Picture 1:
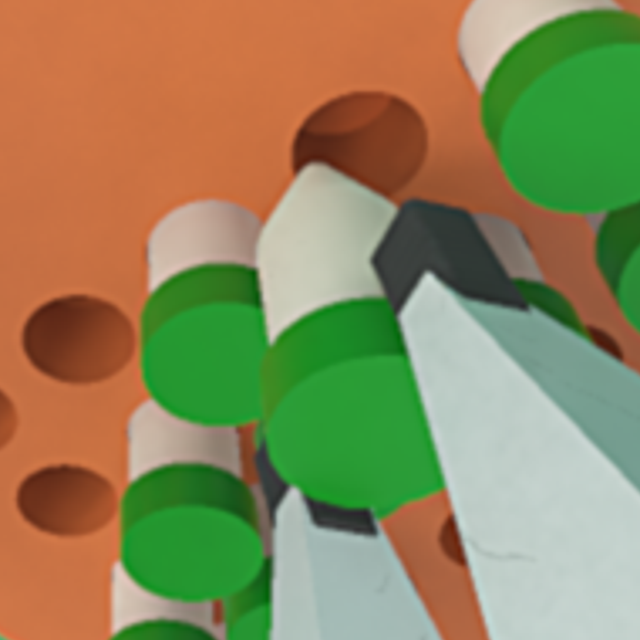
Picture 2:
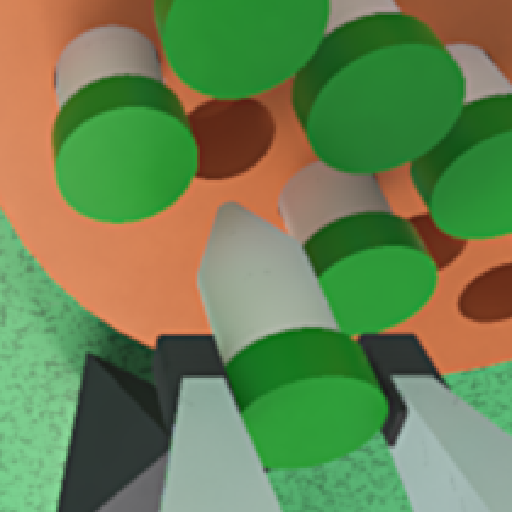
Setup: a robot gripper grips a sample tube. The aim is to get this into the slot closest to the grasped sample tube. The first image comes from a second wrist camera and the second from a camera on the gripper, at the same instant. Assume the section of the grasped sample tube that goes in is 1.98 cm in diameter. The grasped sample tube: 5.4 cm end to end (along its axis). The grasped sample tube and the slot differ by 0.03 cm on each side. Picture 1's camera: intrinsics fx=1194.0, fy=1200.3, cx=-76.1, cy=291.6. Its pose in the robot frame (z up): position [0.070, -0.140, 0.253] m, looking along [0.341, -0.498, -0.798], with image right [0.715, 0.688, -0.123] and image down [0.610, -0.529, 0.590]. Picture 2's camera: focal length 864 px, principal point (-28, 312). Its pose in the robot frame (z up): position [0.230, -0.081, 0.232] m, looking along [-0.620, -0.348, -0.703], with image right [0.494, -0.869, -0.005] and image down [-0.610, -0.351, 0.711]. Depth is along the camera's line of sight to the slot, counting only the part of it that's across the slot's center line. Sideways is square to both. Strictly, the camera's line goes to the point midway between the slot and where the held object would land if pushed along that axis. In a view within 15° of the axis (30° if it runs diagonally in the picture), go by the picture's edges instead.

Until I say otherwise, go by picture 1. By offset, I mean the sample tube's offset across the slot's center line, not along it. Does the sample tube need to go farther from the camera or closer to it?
Farther from the camera, by 5.1 mm.
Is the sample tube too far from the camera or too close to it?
Too close to the camera, by 5.1 mm.
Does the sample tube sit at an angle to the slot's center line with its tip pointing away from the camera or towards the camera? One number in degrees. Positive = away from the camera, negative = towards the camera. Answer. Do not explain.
-1.3
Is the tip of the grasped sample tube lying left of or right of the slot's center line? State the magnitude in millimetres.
Left, 7.0 mm
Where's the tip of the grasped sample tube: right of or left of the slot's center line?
Left
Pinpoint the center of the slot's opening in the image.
(358, 150)
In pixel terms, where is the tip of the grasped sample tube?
(315, 178)
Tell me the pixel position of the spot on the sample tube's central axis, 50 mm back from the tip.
(370, 414)
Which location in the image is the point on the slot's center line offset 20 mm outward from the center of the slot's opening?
(382, 220)
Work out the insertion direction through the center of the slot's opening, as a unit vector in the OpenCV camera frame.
[0.12, -0.59, 0.80]
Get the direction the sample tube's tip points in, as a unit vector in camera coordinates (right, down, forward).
[0.13, -0.61, 0.78]
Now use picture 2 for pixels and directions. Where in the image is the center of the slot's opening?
(223, 139)
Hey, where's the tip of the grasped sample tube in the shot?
(228, 211)
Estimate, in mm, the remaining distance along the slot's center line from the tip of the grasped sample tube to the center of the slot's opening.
12.3 mm
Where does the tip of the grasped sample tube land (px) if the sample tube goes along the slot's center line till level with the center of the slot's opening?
(216, 174)
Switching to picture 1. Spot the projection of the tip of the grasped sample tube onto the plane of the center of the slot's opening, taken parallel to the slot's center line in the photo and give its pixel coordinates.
(304, 137)
